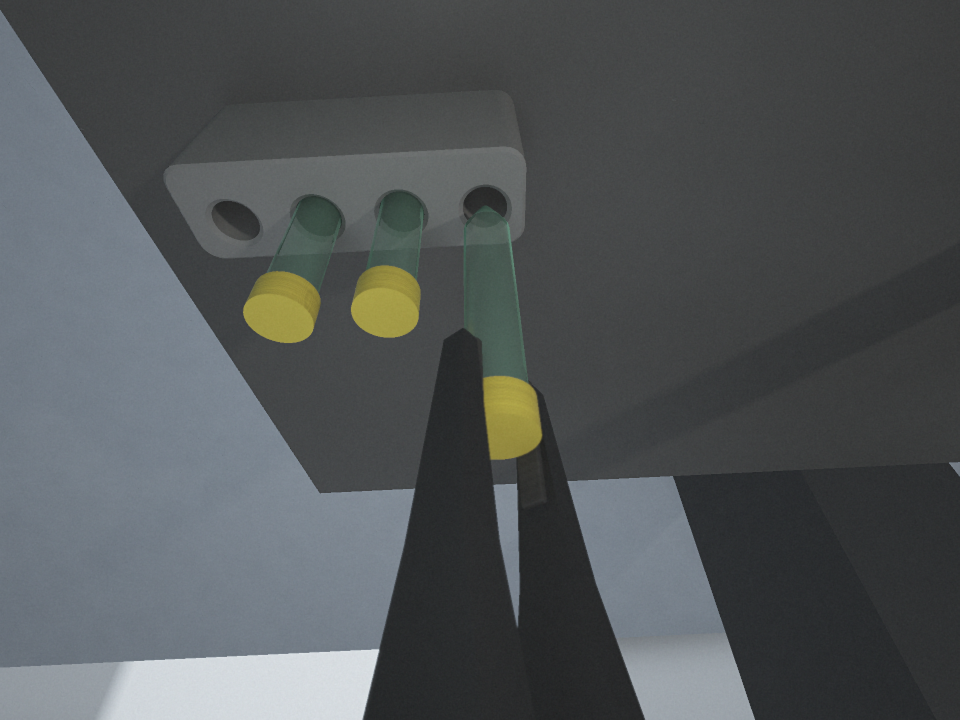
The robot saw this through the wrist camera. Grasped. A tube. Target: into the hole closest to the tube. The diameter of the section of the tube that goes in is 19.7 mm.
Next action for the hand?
It's lined up and straight, so guide it straight in.
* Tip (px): (485, 210)
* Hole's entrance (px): (485, 210)
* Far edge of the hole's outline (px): (486, 229)
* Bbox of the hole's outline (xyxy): [462, 189, 507, 229]
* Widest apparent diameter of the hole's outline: 45 px
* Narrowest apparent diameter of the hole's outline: 41 px
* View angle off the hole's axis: 30°
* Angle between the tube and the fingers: 0°
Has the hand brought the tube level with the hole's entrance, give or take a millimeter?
Yes
